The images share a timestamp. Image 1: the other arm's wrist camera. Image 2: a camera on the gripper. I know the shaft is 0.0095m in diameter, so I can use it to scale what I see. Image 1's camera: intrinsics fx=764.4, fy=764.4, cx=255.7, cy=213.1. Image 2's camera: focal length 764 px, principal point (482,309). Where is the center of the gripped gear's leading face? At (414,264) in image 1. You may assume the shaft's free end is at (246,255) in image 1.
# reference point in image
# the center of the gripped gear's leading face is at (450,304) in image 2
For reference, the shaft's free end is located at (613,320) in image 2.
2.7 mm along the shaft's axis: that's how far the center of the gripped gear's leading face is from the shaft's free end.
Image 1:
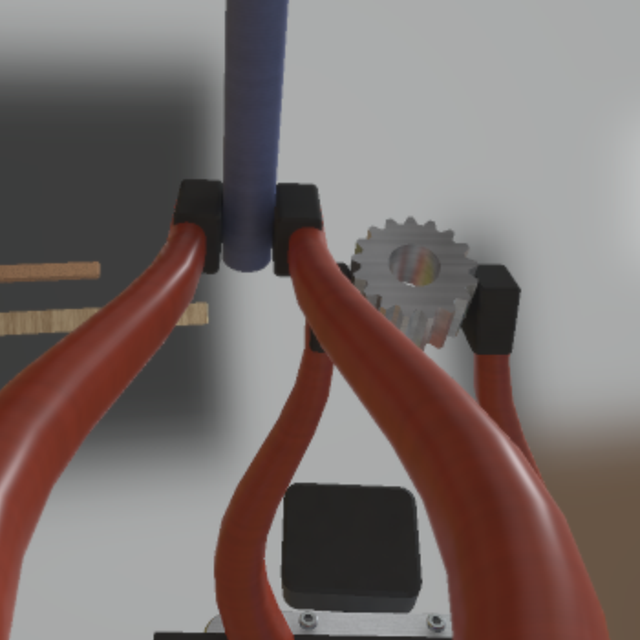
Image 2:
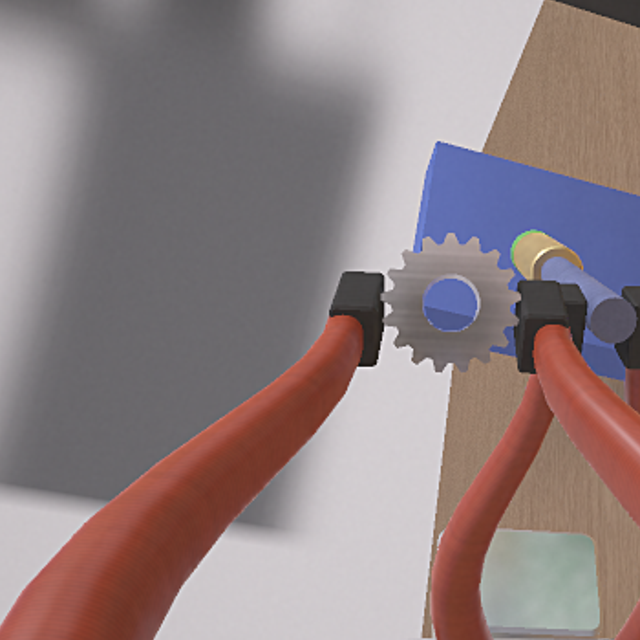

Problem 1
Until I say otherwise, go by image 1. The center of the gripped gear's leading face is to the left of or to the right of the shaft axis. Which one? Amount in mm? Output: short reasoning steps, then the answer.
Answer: Leading end at (414,264), shaft at (246,255)
Gap along the axis ≈ 2.7 mm
Pushed straight on, it lands at (416,254)
Its miss has a component of 168.6 px right
Scale that way ≈ 5.24 px/mm
Offset = 168.6 / 5.24 = 32.2 mm
Final answer: 32.2 mm right
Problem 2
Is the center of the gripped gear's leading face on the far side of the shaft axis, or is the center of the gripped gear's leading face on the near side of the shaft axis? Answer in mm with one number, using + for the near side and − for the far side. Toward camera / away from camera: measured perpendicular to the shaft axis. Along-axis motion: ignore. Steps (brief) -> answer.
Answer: Image 1: leading end at (414,264), shaft at (246,255)
Image 2: leading end at (450,304), shaft at (613,320)
Let g be the gap along the axis, d the offset away from image 1's camera, and s the offset to the right in image 1
s ≈ 32.2 mm
In image 1 it looks 0.4 mm out along the axis: 0.76 g - 0.65 d + 0.1 s = 0.4
In image 2 it looks 17.7 mm across the axis (down is positive): -0.7 d + 0.71 s = 17.7
Solving: g = 2.6 mm, d = 7.4 mm
Final answer: -7.4
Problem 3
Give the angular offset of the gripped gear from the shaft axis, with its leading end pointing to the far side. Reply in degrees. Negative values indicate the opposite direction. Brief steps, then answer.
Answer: Leading end at (414,264)
10 mm back along its center line: (407,293)
If it were straight, that would be at (406,301)
The difference has a component of 7.0 px to the far side
At about 3.35 px/mm, that's 7.0 / 3.35 = 2.1 mm
Its back end leans asin(2.1 / 10) = 12° that way, so its leading end points to the near side
Final answer: -12
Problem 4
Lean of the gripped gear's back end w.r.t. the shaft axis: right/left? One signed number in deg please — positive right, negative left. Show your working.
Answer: Leading end at (414,264)
10 mm back along its center line: (407,293)
If it were straight, that would be at (406,301)
The difference has a component of 0.5 px right
At about 4.97 px/mm, that's 0.5 / 4.97 = 0.1 mm
Its back end leans asin(0.1 / 10) = 1° that way, so its leading end points left
Final answer: +1
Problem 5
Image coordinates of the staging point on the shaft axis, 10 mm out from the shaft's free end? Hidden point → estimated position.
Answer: (245,293)
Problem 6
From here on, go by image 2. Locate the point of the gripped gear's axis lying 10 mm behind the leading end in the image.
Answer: (451,303)
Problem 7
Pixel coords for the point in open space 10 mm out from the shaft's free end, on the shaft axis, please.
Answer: (626,331)
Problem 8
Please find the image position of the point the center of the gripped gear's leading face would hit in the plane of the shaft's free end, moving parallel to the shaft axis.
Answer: (450,302)
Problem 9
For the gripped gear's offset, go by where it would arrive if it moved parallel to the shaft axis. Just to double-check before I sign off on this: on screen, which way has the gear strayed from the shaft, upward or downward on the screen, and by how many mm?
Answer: Upward, 4.2 mm
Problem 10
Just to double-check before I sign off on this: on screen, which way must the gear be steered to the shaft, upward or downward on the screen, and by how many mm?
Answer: Downward, 4.2 mm
